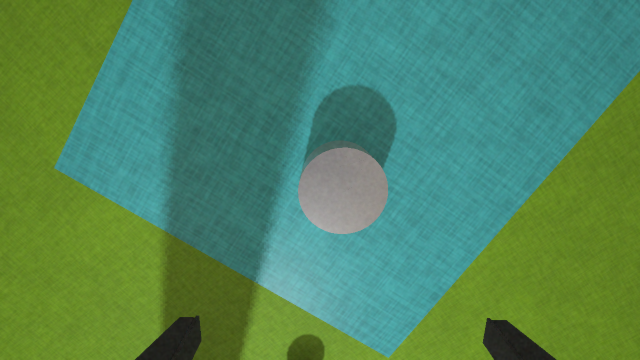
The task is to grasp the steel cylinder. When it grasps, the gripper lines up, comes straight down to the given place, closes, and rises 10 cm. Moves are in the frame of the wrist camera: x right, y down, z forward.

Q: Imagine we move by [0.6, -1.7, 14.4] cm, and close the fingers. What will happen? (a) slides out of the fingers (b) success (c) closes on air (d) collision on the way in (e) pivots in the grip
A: a
